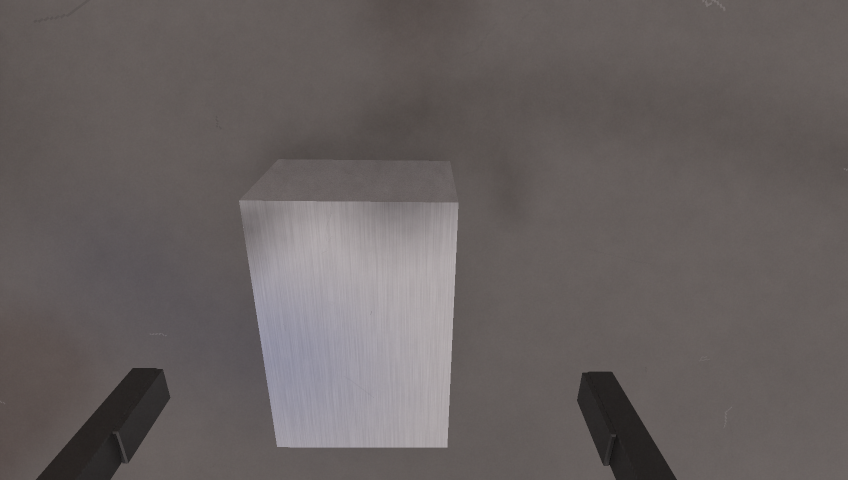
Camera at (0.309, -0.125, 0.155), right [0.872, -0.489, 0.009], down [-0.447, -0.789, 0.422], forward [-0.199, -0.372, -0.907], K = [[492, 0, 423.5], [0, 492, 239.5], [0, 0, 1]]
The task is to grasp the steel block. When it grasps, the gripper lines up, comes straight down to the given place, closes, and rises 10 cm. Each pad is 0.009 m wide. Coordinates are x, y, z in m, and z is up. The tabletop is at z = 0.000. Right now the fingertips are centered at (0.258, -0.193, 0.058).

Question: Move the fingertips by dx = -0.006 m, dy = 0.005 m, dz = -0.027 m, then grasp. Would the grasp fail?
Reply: No

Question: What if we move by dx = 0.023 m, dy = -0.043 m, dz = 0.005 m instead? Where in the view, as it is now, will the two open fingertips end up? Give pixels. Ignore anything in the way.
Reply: (337, 473) and (726, 474)

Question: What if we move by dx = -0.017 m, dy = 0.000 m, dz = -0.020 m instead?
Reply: (154, 358) and (504, 361)

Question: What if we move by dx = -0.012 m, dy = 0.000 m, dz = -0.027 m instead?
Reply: (180, 336) and (517, 339)

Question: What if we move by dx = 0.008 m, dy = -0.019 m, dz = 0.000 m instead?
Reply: (241, 421) and (634, 424)

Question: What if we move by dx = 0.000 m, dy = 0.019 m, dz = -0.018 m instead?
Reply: (150, 289) and (534, 293)

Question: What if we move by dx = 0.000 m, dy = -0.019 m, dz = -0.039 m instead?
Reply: (259, 341) and (566, 344)

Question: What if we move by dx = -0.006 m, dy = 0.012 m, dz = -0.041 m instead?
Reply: (186, 277) and (510, 281)
